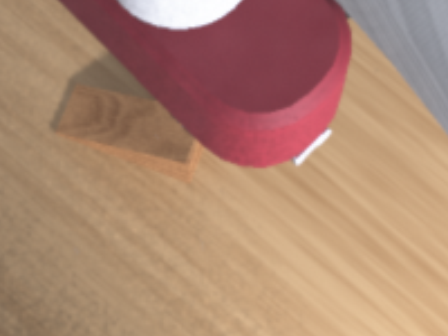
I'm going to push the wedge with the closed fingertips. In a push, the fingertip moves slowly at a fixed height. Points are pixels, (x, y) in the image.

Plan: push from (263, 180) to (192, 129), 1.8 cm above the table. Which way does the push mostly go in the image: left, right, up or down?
left

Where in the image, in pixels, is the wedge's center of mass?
(150, 134)

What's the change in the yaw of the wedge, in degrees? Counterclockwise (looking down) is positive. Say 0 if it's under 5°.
12
